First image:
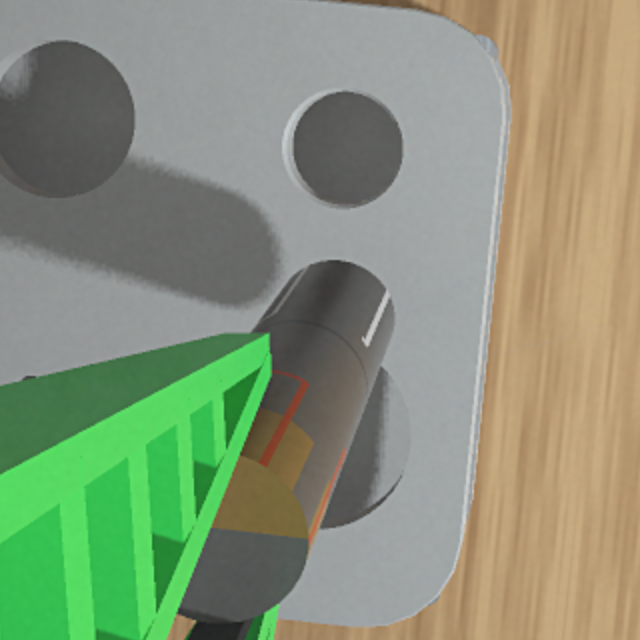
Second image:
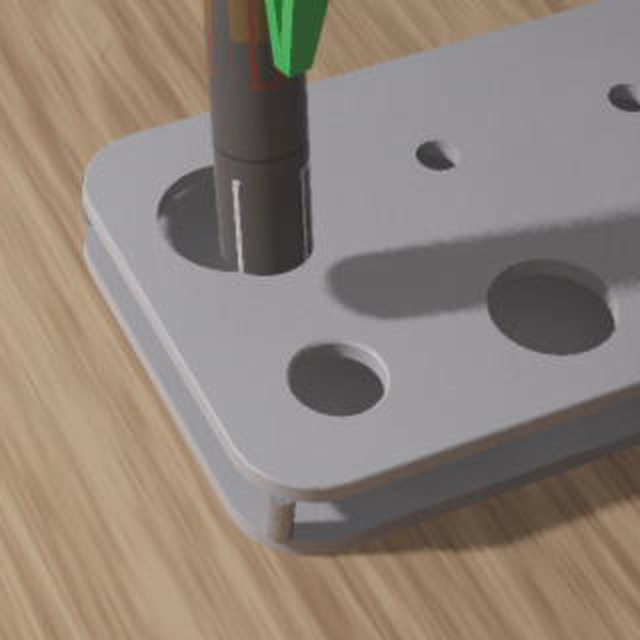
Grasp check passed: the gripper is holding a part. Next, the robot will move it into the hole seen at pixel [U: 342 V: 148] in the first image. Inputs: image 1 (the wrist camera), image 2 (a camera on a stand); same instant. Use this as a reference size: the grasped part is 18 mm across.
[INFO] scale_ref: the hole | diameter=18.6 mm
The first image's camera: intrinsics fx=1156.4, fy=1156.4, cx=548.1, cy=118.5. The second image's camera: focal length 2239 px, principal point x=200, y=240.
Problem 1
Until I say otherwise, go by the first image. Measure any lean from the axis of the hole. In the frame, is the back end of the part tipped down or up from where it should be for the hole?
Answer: down
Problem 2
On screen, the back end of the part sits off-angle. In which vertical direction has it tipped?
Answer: Down
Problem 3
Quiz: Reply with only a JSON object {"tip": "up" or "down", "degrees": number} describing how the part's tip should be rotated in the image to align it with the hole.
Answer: {"tip": "down", "degrees": 8.0}
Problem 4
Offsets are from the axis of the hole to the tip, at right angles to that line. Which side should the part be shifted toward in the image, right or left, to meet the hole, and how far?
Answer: Left, 1.6 mm
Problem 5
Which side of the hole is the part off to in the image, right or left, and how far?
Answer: Right, 1.6 mm
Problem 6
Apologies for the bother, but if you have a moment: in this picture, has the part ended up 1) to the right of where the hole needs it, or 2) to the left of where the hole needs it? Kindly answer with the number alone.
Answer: 1
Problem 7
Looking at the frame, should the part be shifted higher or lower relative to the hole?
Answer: Higher
